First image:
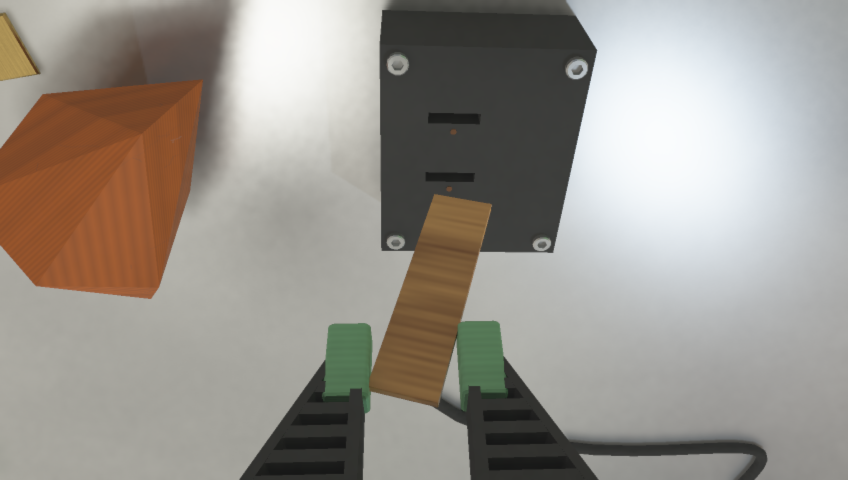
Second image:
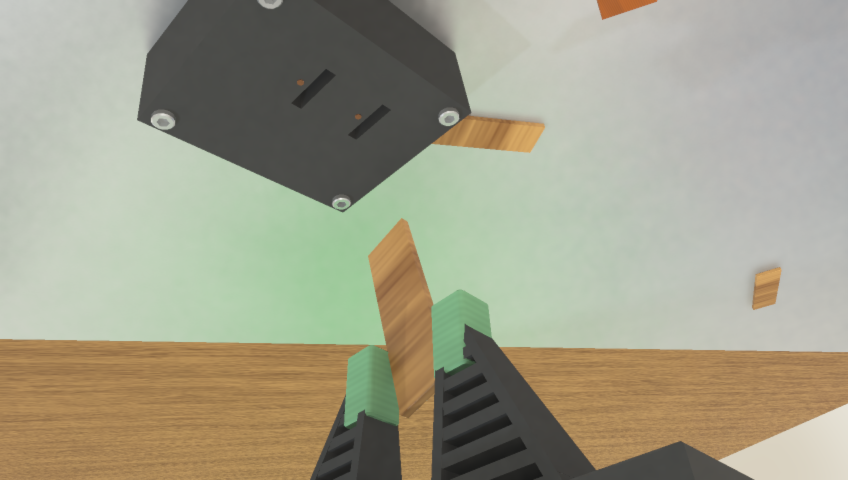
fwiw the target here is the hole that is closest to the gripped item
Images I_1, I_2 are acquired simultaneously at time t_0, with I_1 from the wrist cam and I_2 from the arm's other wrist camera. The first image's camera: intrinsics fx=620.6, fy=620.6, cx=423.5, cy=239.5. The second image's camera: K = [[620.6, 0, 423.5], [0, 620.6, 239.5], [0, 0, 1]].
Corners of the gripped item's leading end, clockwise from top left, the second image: (401, 217), (407, 221), (373, 258), (367, 255)
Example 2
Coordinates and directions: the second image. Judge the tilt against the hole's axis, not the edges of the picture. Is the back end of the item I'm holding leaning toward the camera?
Yes.
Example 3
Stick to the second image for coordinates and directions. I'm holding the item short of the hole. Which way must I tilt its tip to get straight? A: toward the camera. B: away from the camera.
A
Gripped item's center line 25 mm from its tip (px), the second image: (401, 295)
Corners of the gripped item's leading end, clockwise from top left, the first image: (434, 193), (491, 203), (491, 209), (434, 199)
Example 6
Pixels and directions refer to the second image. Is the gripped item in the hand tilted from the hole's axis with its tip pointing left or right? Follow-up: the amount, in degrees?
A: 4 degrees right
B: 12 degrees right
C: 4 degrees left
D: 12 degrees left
C
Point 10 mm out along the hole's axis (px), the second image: (372, 145)
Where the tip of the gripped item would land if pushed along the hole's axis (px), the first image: (452, 118)
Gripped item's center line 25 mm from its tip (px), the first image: (439, 275)
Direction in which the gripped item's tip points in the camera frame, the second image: [-0.19, -0.57, 0.80]
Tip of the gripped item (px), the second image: (387, 238)
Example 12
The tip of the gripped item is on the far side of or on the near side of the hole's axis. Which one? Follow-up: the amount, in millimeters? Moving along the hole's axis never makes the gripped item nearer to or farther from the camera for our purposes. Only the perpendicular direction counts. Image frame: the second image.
0.4 mm to the near side
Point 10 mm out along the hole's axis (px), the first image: (456, 133)
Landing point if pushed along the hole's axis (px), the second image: (370, 121)
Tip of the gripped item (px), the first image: (462, 201)
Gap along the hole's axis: 46.3 mm
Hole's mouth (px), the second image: (369, 122)
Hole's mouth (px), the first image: (454, 118)
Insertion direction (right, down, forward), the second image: [-0.15, -0.82, 0.56]
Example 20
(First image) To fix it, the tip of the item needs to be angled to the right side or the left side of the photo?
It needs to be angled to the left side.
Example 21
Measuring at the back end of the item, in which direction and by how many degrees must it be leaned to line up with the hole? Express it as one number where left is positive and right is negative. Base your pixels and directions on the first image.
-18°
